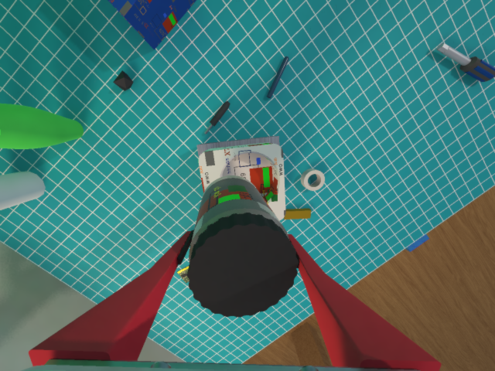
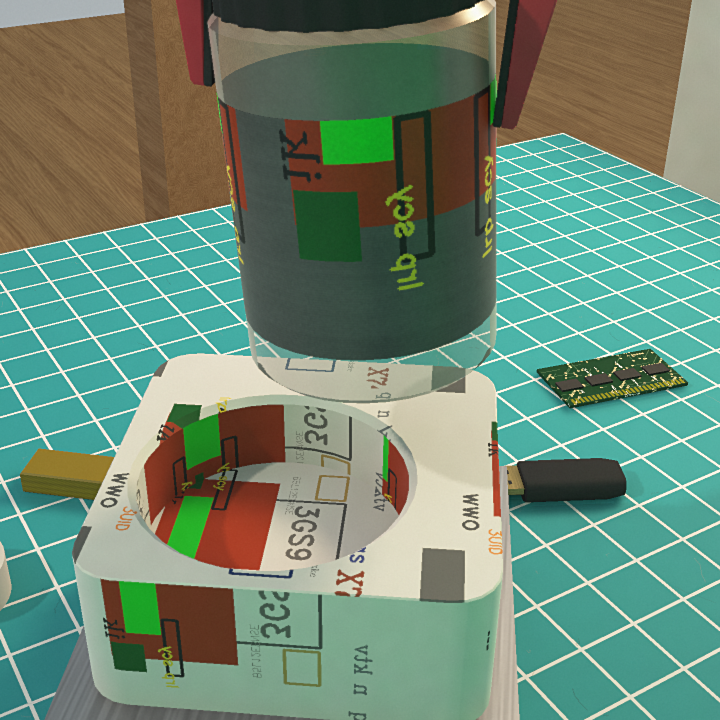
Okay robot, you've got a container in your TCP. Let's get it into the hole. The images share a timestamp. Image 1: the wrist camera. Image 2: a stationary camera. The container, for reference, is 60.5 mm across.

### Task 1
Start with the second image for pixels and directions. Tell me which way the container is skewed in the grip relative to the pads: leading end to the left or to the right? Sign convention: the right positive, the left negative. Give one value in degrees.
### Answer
8

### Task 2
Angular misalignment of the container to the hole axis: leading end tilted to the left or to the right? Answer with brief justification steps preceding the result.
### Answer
Leading end at (373, 342)
50 mm back along its center line: (360, 147)
If it were straight, that would be at (376, 149)
The difference has a component of 16.1 px to the left
At about 4.46 px/mm, that's 16.1 / 4.46 = 3.6 mm
Its tail end leans asin(3.6 / 50) = 4° that way, so its leading end points to the right
So: right

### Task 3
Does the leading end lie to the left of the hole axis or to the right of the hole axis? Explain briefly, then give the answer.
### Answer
Leading end at (373, 342), hole at (273, 472)
Gap along the axis ≈ 33.7 mm
Pushed straight in, it lands at (371, 453)
Its miss has a component of 97.9 px to the right
Scale that way ≈ 3.85 px/mm
Offset = 97.9 / 3.85 = 25.4 mm
So: right

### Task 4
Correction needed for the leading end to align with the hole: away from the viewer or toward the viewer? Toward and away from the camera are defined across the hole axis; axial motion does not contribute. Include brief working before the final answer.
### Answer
The second image: leading end at (373, 342), hole at (273, 472)
The first image: leading end at (231, 203), hole at (250, 182)
Let g be the gap along the axis, d the offset away from the second image's camera, and s the offset to the right in the second image
s ≈ 25.4 mm
In the second image it looks 30.8 mm out along the axis: 0.8 g + 0.6 d - 0.03 s = 30.8
In the first image it looks 13.1 mm out along the axis: 0.28 g + 0.95 d - 0.15 s = 13.1
Solving: g = 33.5 mm, d = 7.9 mm
So: toward

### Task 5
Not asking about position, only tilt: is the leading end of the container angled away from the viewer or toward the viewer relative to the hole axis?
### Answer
toward

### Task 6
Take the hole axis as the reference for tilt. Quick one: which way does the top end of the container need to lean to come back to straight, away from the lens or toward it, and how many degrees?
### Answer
Toward the lens, 2°

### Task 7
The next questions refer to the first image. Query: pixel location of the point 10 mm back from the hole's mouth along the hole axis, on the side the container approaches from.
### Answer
(250, 184)

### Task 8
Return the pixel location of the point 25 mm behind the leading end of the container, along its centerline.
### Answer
(233, 213)

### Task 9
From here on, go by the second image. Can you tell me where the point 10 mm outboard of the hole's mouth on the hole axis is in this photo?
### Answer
(272, 440)

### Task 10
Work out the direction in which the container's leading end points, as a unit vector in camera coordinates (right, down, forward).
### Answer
[0.06, 0.87, 0.49]

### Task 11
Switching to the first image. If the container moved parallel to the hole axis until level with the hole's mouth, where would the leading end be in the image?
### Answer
(231, 192)
